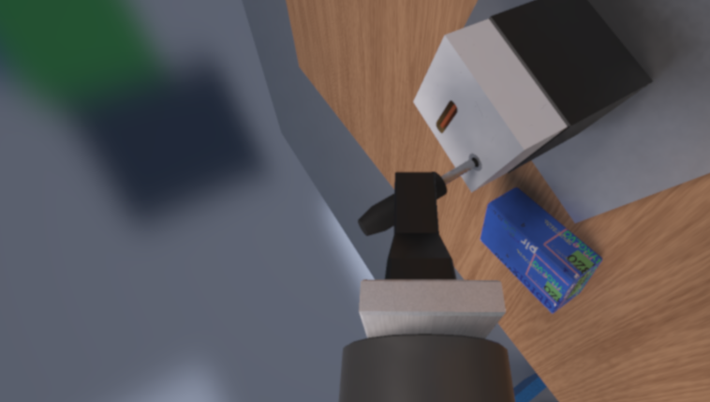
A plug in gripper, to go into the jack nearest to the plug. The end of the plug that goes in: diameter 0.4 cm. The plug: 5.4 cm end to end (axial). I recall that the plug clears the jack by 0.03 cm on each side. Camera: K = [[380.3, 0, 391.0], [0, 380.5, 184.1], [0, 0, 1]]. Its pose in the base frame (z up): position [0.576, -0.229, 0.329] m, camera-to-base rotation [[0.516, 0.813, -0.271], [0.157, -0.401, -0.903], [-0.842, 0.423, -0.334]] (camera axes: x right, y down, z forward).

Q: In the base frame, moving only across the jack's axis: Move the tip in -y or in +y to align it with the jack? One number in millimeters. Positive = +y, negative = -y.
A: -0.1

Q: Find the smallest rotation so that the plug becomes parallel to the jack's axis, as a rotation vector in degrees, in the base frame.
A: [-1, -2, 0]

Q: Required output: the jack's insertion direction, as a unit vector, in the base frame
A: [0.00, 0.00, -1.00]

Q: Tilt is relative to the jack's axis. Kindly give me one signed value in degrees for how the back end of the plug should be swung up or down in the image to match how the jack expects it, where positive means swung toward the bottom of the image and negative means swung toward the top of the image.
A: -2°

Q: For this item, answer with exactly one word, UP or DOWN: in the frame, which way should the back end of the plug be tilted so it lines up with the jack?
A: UP
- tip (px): (472, 163)
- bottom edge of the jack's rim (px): (477, 167)
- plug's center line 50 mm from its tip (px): (370, 223)
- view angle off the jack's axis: 58°
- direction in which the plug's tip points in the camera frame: [0.82, -0.46, 0.32]
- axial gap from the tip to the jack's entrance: 1.3 mm
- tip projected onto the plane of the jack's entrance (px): (475, 161)
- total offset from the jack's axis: 0.2 mm
